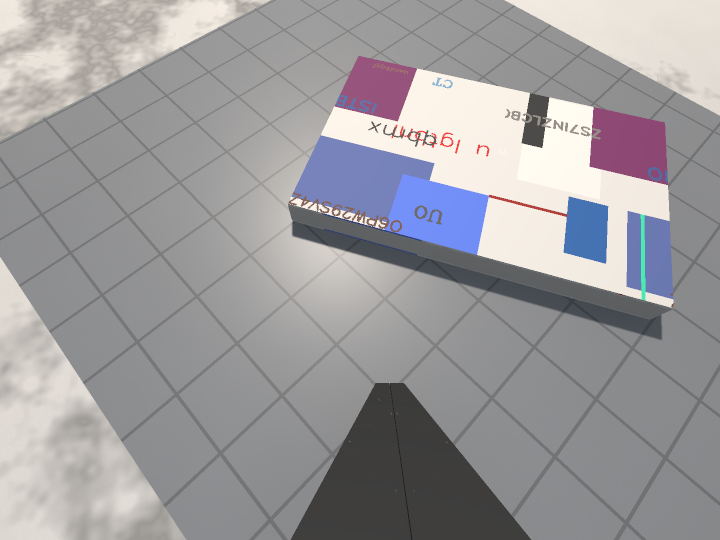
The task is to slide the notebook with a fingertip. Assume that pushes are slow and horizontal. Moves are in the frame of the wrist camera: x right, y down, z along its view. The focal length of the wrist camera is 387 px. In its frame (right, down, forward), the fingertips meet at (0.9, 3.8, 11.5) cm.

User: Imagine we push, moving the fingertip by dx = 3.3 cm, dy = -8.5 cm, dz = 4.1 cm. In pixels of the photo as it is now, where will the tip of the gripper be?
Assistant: (463, 155)

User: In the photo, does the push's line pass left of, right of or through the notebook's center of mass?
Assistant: Left of it

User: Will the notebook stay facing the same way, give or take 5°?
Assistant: No

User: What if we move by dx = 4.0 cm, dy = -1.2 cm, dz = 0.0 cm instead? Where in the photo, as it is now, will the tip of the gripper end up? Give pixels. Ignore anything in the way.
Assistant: (524, 357)
